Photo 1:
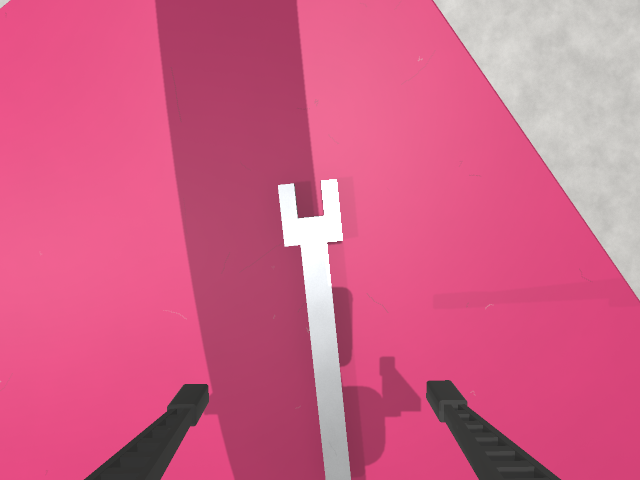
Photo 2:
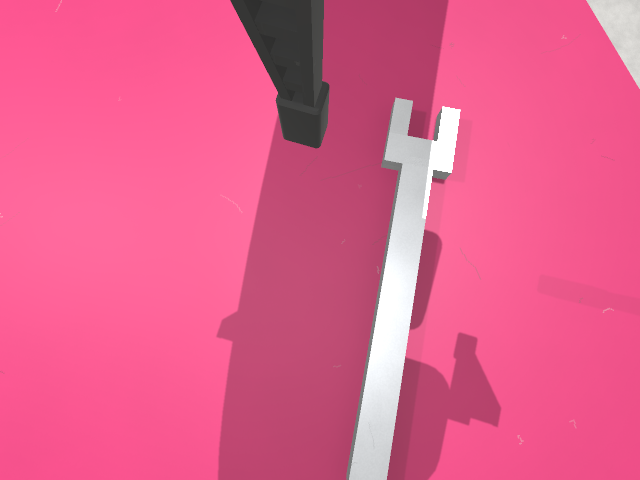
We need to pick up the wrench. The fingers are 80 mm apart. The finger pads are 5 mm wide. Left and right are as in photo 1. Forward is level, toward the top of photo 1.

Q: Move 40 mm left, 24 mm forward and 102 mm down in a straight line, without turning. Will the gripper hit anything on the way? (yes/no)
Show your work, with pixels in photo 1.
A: Path of the gripper's tip: (317, 391) to (253, 277)
Height above the table: 102 mm to 0 mm
After 102 mm, a finger hits the wrench at (323, 278).
Answer: yes
